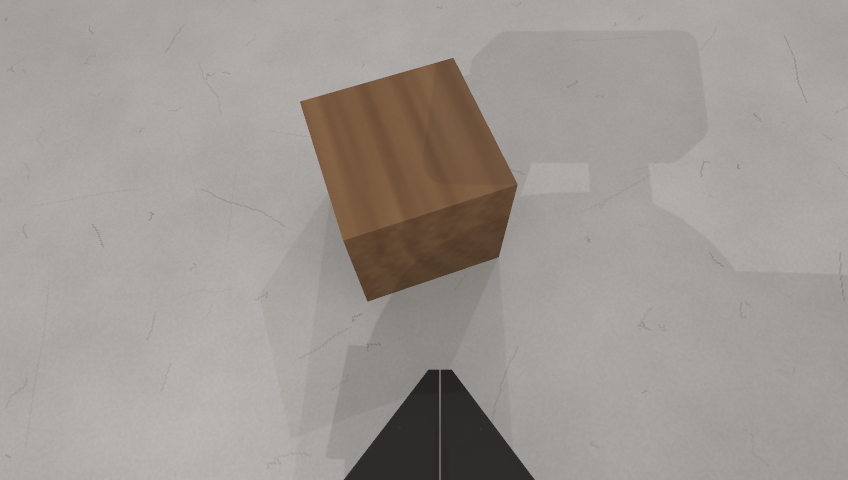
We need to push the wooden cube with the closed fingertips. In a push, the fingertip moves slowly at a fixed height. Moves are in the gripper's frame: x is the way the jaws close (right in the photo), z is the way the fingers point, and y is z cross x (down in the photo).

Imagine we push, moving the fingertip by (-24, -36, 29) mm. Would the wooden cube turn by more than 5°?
Yes

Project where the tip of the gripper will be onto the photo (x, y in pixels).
(350, 218)

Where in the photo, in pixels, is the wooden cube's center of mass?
(408, 186)
